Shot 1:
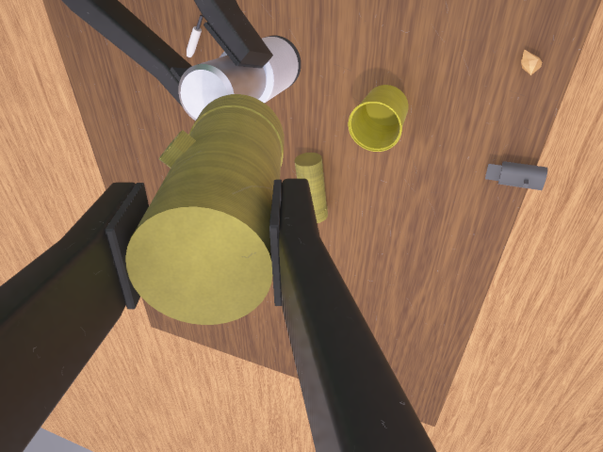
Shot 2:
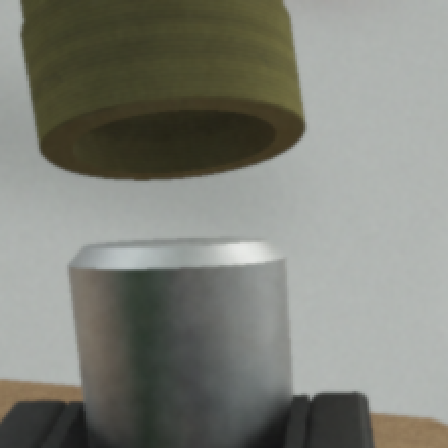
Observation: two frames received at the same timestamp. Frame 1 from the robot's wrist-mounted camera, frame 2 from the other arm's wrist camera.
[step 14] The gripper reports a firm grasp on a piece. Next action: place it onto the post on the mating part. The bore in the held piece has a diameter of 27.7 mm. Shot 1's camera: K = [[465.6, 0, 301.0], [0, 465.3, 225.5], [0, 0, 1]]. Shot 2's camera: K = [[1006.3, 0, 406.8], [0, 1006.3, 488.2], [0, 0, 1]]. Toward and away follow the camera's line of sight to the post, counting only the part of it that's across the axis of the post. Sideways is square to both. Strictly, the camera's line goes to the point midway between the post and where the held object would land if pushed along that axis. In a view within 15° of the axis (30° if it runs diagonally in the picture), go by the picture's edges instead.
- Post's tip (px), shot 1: (204, 96)
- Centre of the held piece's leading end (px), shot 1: (239, 138)
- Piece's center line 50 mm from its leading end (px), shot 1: (222, 195)
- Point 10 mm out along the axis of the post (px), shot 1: (193, 101)
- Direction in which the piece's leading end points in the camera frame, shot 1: [-0.01, -0.52, 0.86]
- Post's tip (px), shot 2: (177, 242)
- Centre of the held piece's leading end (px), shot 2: (176, 144)
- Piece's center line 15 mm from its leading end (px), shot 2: (159, 34)
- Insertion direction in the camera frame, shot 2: [0.03, 0.96, 0.29]
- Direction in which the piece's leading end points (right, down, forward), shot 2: [0.14, 0.99, 0.06]
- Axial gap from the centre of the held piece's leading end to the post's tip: 12 mm
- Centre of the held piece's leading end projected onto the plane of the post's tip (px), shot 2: (184, 234)
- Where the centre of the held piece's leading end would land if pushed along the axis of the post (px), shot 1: (249, 131)
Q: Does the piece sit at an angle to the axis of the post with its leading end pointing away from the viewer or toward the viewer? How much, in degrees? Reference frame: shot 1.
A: Away, 10.0°
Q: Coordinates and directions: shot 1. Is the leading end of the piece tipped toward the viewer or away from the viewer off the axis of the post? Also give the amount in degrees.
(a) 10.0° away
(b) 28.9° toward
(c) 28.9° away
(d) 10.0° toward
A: a
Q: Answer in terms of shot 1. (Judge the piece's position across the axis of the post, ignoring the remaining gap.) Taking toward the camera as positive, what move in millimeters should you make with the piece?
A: -10 mm
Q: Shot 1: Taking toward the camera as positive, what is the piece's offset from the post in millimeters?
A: 10 mm
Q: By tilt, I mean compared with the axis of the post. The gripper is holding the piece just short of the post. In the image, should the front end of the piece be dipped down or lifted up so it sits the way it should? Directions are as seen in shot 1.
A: down
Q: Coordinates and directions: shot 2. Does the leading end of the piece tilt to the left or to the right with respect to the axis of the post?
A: Right
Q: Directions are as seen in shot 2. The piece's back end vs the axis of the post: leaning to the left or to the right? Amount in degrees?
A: Left, 3.8°
